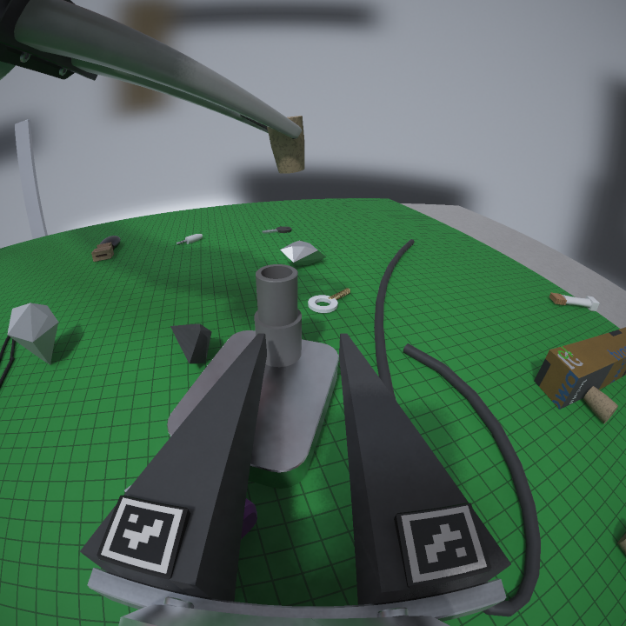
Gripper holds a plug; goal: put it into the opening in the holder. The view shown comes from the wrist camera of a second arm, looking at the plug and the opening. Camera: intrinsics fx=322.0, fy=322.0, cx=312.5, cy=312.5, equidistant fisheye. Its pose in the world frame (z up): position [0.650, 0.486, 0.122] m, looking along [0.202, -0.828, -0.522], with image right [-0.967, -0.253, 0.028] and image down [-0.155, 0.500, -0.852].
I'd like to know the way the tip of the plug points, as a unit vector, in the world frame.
[-0.11, -0.14, -0.98]
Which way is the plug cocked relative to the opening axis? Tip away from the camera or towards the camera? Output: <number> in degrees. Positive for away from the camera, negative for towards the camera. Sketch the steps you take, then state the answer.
If it were straight, the plug would be seen about 84° from end-on
It's seen about 78° from end-on
Its rear end leans 84 - 78 = 6° towards the camera, so its tip points away from the camera
So: 6
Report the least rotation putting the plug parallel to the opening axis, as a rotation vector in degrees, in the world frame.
[8, -6, 0]
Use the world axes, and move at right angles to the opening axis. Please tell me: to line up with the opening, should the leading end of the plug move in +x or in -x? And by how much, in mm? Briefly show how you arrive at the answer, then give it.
Move right ≈ -6.7 mm, along [-0.94, -0.34, 0.00]
Move away from the camera ≈ -1.4 mm, along [0.34, -0.94, 0.00]
x: -6.7 × -0.94 + -1.4 × 0.34 = 5.8 mm
So: 5.8 mm +x
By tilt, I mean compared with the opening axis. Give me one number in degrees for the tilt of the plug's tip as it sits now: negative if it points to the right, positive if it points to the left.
-9°
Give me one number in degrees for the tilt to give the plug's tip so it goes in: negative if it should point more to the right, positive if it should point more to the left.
+9°
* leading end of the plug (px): [291, 170]
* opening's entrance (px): [276, 272]
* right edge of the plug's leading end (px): [304, 168]
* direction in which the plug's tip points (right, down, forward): [0.12, 0.79, 0.61]
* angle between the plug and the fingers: 50°
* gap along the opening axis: 45.8 mm
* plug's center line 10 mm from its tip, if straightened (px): [292, 146]
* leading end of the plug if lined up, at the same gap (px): [275, 170]
